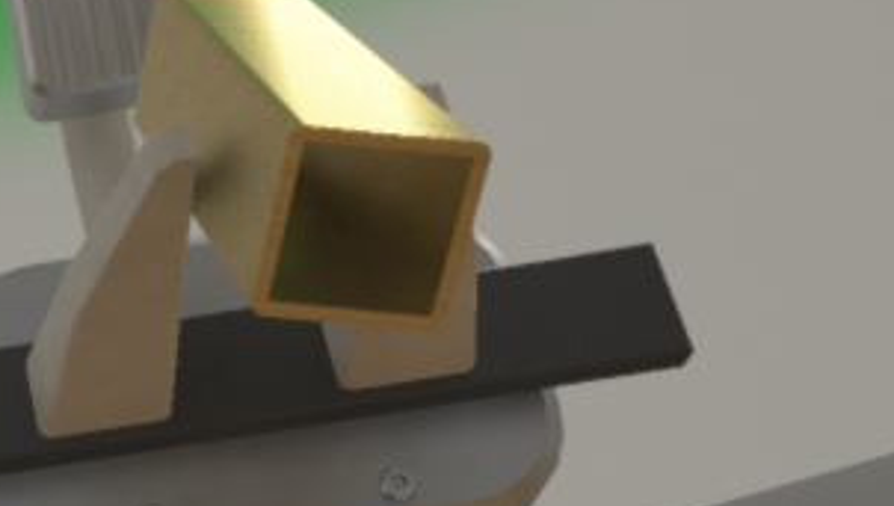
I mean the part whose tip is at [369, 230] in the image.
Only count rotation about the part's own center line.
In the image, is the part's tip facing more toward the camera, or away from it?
Toward
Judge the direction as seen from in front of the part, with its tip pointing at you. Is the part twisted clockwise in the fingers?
Yes
